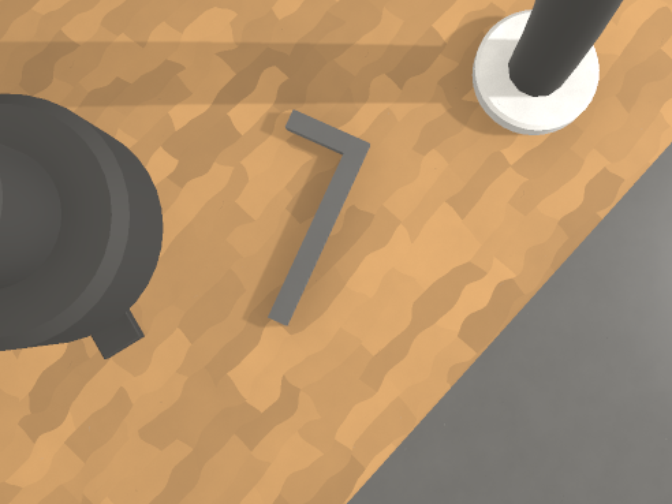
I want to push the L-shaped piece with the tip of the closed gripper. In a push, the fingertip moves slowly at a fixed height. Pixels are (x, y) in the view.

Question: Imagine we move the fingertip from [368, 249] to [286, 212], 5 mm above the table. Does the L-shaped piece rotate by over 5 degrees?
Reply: Yes.

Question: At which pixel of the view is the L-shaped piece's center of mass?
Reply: [319, 205]

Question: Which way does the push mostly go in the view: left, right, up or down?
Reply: left
